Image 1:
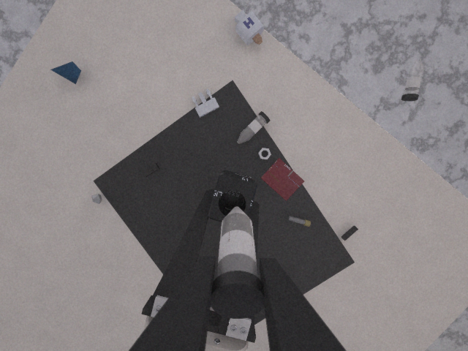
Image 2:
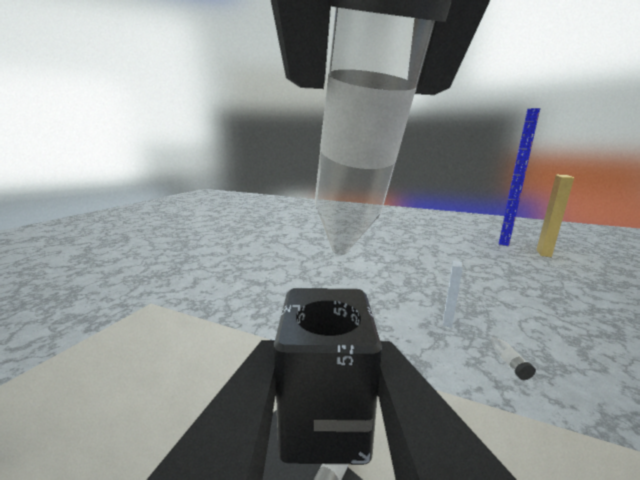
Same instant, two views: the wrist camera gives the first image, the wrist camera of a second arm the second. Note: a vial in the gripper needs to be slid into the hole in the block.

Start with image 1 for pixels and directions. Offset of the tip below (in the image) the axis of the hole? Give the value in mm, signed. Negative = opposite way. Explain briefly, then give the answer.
Tip at [236, 209], hole at [232, 204]
Gap along the axis ≈ 22.9 mm
Pushed straight in, it lands at [236, 203]
Its miss has a component of 0.9 px up in the image
Scale that way ≈ 1.25 px/mm
Offset = 0.9 / 1.25 = 0.7 mm
Answer: -0.7

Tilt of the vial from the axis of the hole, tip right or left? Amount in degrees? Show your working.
Tip at [236, 209]
50 mm back along its center line: [237, 269]
If it were straight, that would be at [237, 233]
The difference has a component of 0.6 px left
At about 2.14 px/mm, that's 0.6 / 2.14 = 0.3 mm
Its rear end leans asin(0.3 / 50) = 0° that way
Answer: 0°

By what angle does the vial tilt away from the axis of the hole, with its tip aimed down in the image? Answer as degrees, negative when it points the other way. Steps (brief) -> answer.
Tip at [236, 209]
50 mm back along its center line: [237, 269]
If it were straight, that would be at [237, 233]
The difference has a component of 39.5 px down in the image
At about 2.08 px/mm, that's 39.5 / 2.08 = 19.0 mm
Its rear end leans asin(19.0 / 50) = 22° that way, so its tip points up in the image
Answer: -22

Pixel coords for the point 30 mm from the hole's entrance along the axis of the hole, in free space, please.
[231, 212]

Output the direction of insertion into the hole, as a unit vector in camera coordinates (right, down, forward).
[0.00, -0.06, 1.00]

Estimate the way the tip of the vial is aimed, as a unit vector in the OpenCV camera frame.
[0.01, -0.44, 0.90]

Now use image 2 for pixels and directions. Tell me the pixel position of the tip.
[339, 250]

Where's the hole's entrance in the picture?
[328, 316]

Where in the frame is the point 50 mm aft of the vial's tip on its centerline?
[373, 73]

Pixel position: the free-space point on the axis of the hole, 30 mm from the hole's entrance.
[330, 230]

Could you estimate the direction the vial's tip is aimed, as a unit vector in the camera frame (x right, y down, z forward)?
[-0.10, 0.77, 0.62]

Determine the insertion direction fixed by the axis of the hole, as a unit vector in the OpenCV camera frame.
[-0.01, 0.96, 0.30]

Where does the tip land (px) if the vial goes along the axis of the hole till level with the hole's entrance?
[337, 313]

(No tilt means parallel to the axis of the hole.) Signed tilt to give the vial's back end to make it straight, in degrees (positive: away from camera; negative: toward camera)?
+21°

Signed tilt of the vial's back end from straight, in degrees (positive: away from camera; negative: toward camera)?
-21°

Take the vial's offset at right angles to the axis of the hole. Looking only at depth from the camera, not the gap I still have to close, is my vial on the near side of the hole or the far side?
It's on the far side.

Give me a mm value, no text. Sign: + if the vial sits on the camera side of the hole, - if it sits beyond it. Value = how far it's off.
-1.7
